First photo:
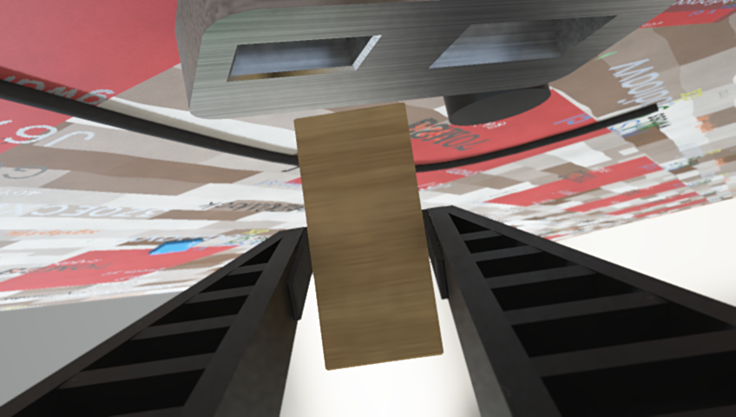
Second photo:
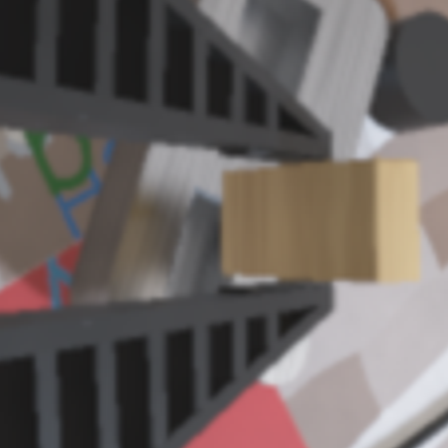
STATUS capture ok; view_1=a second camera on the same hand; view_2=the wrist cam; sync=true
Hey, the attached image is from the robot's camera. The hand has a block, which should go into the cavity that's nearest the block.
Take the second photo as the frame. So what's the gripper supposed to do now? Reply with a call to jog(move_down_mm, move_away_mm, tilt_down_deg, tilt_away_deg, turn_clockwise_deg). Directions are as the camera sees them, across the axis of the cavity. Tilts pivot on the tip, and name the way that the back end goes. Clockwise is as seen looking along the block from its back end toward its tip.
jog(6.7, 0.4, -4, 1, 22)

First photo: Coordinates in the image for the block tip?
[351, 117]

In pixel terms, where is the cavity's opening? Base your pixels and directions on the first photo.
[302, 59]

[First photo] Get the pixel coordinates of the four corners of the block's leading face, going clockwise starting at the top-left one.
[293, 118], [404, 101], [405, 117], [301, 133]

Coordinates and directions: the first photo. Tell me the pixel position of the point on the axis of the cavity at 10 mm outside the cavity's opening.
[312, 109]

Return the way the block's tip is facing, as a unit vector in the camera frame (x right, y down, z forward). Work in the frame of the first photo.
[-0.14, -0.98, 0.16]

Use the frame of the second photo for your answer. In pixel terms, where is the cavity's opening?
[209, 261]

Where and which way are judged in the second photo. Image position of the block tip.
[242, 223]

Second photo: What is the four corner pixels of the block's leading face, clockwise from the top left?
[221, 170], [262, 172], [262, 273], [221, 275]

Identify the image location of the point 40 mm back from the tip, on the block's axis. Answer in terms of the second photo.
[381, 220]

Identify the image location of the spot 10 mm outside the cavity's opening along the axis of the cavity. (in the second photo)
[237, 258]

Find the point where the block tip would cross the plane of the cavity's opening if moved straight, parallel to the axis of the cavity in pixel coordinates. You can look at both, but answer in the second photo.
[204, 228]

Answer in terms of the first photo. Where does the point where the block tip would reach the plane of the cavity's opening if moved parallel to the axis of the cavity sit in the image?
[336, 49]
